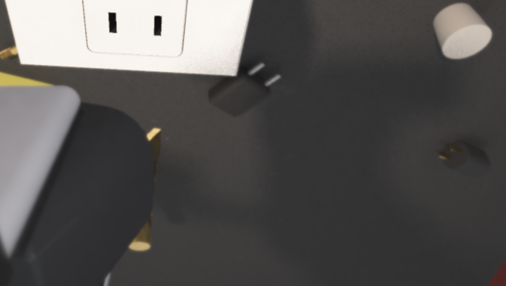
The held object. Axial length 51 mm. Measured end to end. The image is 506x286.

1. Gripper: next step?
Tilt the held object's back end 23° right and 24° farther from the camera, pivoting on its tip. Turn it 6° clockwise, as seen from its back end. Move the held object 0.2 cm left and 0.1 cm closer to the camera. Then push it straight in.
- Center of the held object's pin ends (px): [131, 136]
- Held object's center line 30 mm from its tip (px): [54, 202]
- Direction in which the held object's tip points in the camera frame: [0.28, -0.34, 0.90]
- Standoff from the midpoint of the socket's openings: 4.1 cm
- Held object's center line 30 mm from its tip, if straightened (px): [120, 263]
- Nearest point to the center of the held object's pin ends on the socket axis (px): [124, 133]
